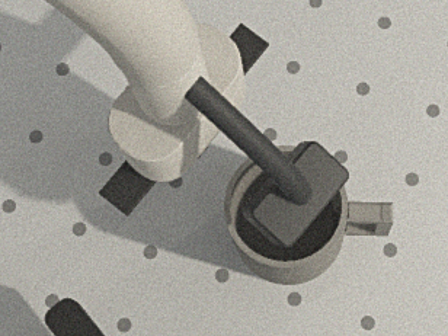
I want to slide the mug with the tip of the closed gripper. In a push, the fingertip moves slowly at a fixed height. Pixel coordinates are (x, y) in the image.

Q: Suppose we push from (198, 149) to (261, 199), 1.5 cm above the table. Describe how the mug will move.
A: It slides along with almost no turn.
